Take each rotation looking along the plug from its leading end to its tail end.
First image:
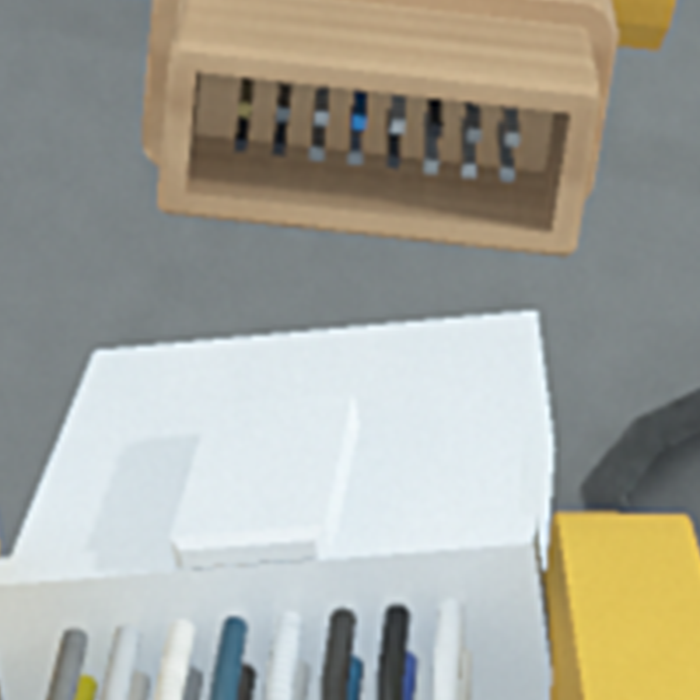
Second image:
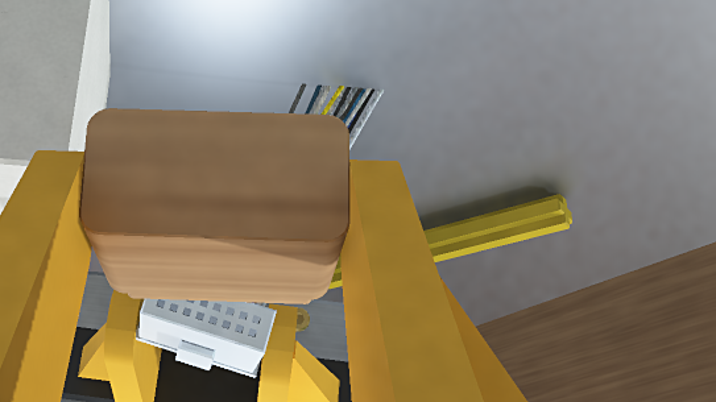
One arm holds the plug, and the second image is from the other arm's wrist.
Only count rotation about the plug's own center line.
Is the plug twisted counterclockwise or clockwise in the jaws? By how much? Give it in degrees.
clockwise, 9°

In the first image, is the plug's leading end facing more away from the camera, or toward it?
away
